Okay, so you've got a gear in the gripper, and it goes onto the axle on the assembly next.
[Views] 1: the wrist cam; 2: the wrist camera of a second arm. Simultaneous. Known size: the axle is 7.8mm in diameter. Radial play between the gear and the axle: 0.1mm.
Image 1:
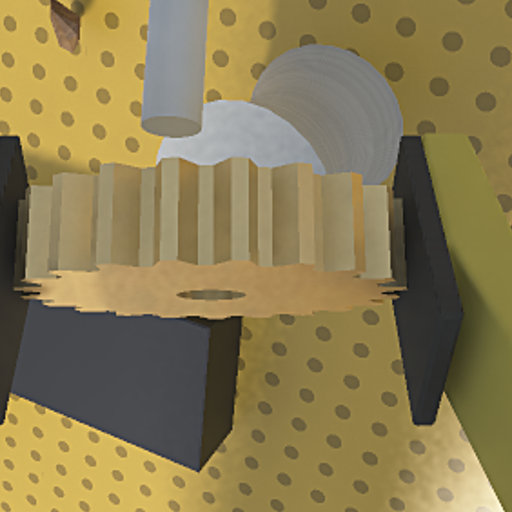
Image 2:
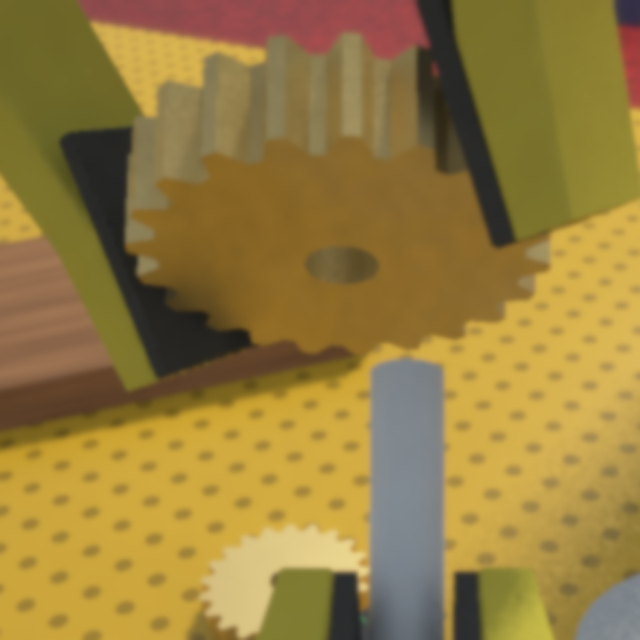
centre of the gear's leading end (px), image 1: x=211, y=211
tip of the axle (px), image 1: x=171, y=127
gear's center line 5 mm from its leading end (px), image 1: x=211, y=252
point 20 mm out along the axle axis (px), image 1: x=161, y=282
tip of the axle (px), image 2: x=407, y=372
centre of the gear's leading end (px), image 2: x=342, y=265
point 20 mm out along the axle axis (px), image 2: x=407, y=193
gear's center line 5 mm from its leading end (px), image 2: x=342, y=222
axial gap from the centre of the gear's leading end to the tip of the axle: 12 mm
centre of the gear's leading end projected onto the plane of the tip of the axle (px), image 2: x=341, y=373
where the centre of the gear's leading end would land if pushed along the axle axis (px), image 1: x=216, y=117
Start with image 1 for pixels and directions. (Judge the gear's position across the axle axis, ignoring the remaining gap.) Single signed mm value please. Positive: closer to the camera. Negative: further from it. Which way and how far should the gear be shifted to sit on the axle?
-4
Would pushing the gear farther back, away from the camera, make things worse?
No
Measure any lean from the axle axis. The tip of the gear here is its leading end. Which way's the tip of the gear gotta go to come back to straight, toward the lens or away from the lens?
Away
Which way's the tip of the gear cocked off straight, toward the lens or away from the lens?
Toward
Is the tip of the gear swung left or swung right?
It's swung left.
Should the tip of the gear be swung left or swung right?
It should be swung right.
